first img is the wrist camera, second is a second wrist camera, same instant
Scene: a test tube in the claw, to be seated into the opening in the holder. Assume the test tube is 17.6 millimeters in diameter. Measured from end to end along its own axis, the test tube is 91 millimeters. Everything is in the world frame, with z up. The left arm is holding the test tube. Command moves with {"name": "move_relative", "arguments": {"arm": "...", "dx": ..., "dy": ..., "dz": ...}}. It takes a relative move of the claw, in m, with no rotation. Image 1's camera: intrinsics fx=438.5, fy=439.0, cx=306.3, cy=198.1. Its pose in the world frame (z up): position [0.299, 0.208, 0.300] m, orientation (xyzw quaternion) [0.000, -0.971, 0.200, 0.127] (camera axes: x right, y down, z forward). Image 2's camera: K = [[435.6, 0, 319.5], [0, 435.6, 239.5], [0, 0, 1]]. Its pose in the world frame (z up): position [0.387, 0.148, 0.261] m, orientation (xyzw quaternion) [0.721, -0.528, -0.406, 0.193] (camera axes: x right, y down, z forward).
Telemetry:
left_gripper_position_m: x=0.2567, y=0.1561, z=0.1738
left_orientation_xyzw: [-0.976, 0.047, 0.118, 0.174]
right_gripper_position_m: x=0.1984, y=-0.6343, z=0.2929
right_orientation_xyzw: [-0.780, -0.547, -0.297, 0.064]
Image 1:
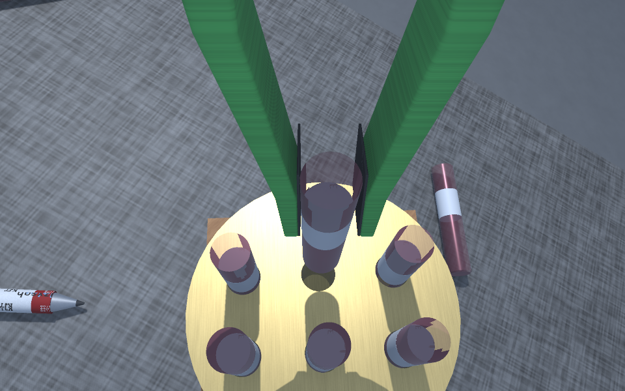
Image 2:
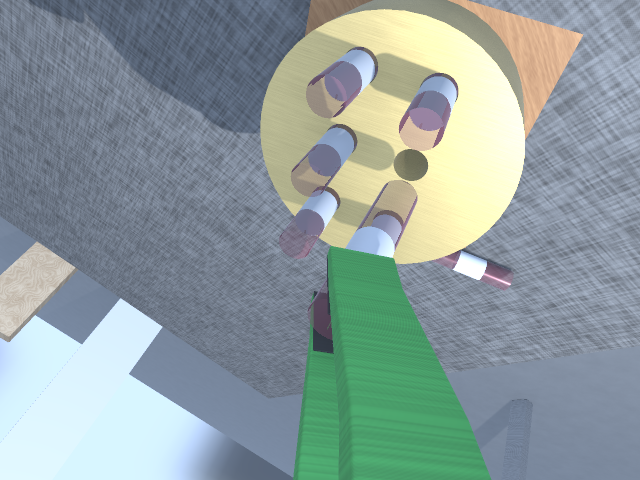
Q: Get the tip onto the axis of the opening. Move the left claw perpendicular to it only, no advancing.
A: {"name": "move_relative", "arguments": {"arm": "left", "dx": 0.0001, "dy": 0.0010, "dz": 0.0000}}

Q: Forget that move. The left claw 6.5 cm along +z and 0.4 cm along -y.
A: {"name": "move_relative", "arguments": {"arm": "left", "dx": 0.0000, "dy": -0.0040, "dz": 0.0650}}
